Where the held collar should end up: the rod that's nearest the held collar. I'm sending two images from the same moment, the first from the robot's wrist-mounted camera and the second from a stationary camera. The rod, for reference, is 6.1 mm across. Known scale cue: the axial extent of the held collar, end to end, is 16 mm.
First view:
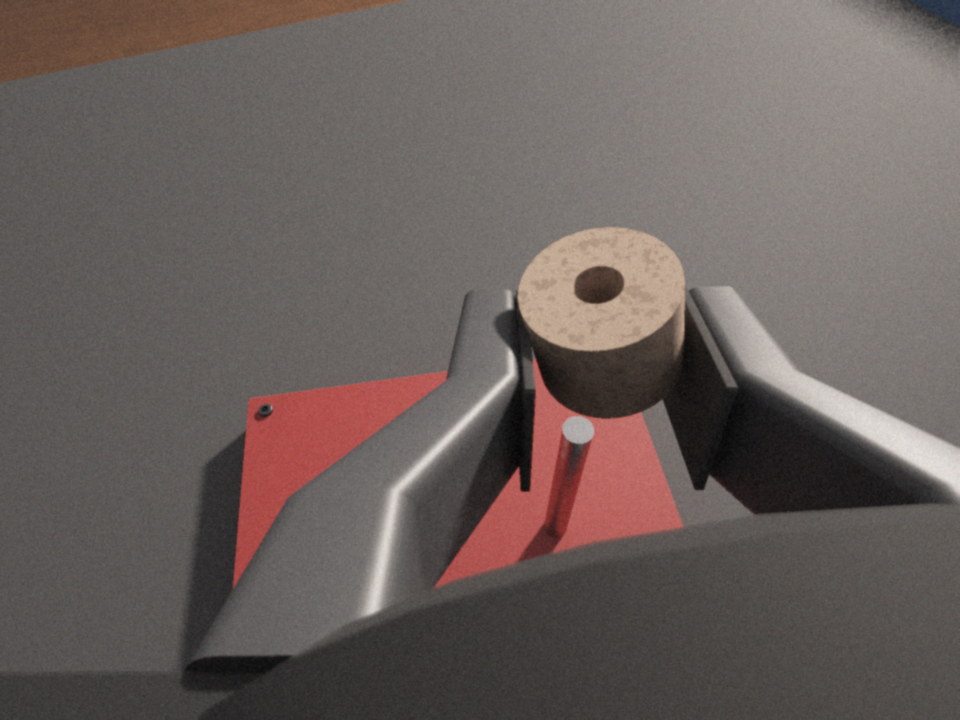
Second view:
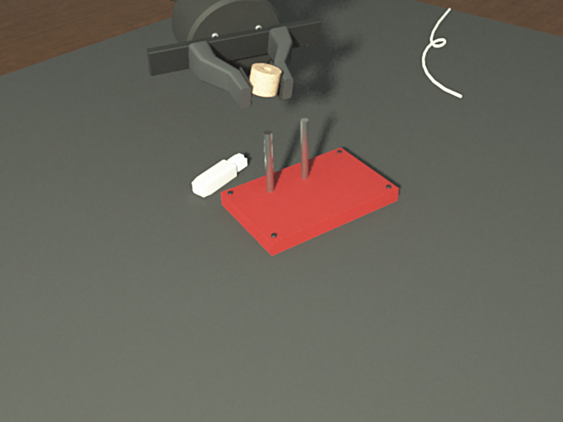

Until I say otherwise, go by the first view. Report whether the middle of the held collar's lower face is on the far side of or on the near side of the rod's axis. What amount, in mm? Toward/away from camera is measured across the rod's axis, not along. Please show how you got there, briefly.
The first view: lower end at (609, 358), rod at (578, 429)
The second view: lower end at (262, 90), rod at (267, 132)
Let g be the gap along the axis, d the offset away from the first view's camera, and s the offset to the right in the first view
s ≈ 2.1 mm
In the first view it looks 11.2 mm out along the axis: 0.51 g + 0.86 d - 0.01 s = 11.2
In the second view it looks 28.9 mm out along the axis: 0.87 g - 0.49 d - 0.03 s = 28.9
Solving: g = 30.5 mm, d = -5.0 mm
So: near side, 5.0 mm

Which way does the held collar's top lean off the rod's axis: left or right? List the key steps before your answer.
Lower end at (609, 358)
10 mm back along its center line: (602, 315)
If it were straight, that would be at (621, 314)
The difference has a component of 17.4 px left
At about 7.63 px/mm, that's 17.4 / 7.63 = 2.3 mm
Its top leans asin(2.3 / 10) = 13° that way, so its lower end points right
So: left
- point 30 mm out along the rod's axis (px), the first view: (601, 332)
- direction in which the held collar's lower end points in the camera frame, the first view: [0.25, 0.58, 0.78]
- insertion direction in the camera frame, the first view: [0.02, 0.59, 0.81]
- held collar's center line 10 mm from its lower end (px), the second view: (265, 77)
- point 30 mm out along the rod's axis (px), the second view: (266, 94)
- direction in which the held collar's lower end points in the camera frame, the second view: [-0.20, 0.84, 0.51]
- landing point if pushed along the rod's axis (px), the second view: (264, 129)
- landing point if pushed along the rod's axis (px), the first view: (583, 454)
